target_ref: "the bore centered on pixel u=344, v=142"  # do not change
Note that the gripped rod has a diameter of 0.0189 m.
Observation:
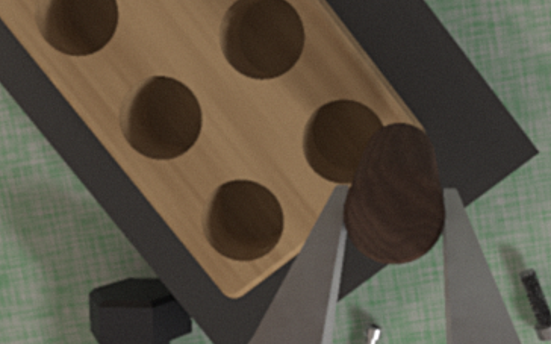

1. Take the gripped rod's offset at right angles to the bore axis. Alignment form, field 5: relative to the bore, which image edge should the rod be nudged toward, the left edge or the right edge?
Left edge
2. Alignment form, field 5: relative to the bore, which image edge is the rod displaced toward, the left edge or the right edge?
Right edge
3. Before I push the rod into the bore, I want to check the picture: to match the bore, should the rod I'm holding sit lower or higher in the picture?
higher
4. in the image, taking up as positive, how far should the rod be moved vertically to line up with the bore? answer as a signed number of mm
+3 mm
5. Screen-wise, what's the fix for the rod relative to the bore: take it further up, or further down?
Take it further up on the screen.
